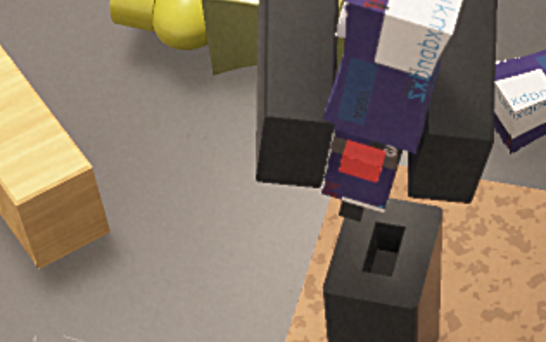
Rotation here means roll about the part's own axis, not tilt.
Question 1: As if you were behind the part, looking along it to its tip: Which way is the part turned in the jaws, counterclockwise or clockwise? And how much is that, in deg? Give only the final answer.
Clockwise, 13 degrees
